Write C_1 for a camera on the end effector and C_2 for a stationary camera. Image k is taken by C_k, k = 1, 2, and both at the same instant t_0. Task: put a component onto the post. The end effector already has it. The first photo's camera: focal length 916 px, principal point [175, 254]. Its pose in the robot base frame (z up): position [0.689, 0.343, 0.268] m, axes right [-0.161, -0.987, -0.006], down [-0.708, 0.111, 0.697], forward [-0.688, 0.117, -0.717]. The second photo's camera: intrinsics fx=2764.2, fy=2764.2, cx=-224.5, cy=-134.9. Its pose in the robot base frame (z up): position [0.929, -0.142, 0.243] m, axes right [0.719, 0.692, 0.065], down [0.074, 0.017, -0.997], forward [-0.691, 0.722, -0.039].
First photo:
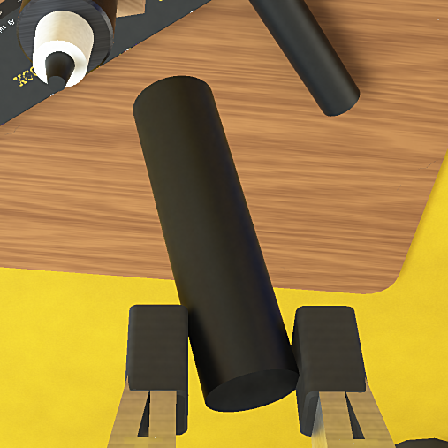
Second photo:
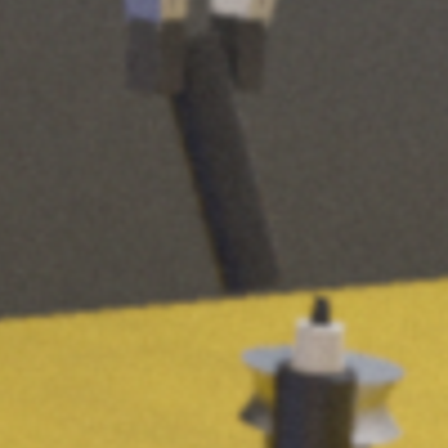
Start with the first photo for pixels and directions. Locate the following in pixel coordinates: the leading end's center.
[172, 102]
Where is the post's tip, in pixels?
[56, 83]
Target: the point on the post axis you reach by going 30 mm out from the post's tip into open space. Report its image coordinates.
[36, 195]
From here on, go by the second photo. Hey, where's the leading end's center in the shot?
[253, 285]
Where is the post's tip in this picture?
[322, 296]
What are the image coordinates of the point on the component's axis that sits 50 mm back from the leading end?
[191, 60]
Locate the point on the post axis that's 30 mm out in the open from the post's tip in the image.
[332, 160]
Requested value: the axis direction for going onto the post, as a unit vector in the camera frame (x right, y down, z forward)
[-0.07, 1.00, 0.04]
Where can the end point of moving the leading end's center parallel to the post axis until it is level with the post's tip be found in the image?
[252, 301]
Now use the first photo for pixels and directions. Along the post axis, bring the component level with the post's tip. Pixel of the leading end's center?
[172, 91]
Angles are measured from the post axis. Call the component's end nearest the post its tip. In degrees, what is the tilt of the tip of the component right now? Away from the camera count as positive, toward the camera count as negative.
-13°
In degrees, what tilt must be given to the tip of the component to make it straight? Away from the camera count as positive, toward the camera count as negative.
+13°
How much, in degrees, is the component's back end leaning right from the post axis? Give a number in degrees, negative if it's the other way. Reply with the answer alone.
+14
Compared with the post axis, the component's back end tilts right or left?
Right
